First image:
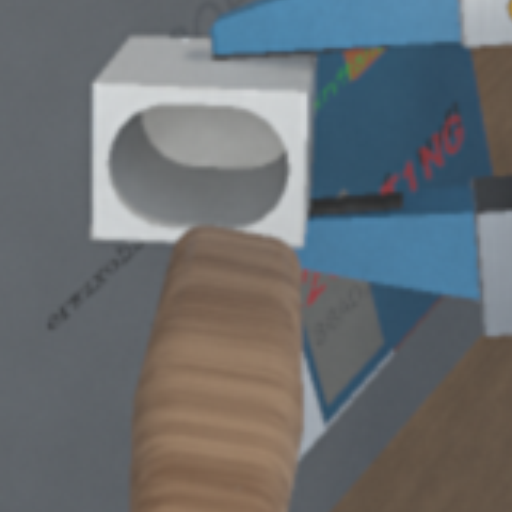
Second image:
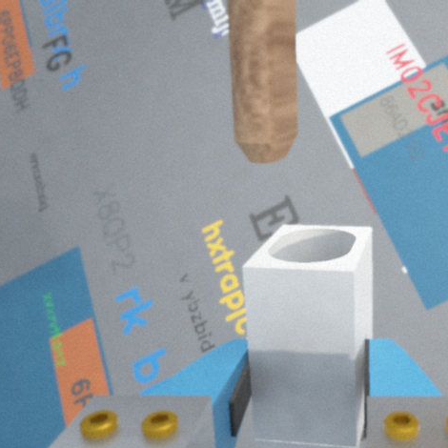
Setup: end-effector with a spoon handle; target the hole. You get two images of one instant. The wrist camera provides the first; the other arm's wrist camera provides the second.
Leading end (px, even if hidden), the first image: (236, 257)
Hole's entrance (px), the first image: (198, 167)
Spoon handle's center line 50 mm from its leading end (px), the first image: (221, 388)
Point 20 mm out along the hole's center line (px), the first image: (182, 206)
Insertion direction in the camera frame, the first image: [0.00, -0.24, 0.97]
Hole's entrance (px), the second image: (313, 243)
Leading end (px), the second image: (268, 158)
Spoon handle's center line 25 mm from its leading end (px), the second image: (262, 9)
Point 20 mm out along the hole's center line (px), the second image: (310, 142)
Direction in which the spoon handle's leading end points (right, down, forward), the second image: [-0.02, 0.95, 0.32]
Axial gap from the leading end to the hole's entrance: 17.8 mm
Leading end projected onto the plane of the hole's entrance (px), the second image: (273, 252)
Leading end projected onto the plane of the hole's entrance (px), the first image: (246, 219)
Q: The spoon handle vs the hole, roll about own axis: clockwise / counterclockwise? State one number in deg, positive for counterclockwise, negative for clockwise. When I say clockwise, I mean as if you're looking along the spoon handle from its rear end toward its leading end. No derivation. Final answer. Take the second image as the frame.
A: -8
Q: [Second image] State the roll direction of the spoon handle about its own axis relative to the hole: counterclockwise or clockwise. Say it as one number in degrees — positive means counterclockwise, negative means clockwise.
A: -8
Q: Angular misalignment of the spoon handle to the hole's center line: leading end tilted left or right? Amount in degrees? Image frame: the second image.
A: Left, 1 degree
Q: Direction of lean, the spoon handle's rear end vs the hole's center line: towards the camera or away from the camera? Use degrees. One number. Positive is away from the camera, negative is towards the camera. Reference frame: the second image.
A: -3
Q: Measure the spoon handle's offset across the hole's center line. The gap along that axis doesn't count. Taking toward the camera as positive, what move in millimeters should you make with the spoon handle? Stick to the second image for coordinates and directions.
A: -4.3 mm
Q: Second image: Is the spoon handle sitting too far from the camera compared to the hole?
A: No
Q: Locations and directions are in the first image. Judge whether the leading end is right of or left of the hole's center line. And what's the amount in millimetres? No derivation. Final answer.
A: Right, 5.9 mm
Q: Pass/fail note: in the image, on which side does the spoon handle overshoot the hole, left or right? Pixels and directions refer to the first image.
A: Right
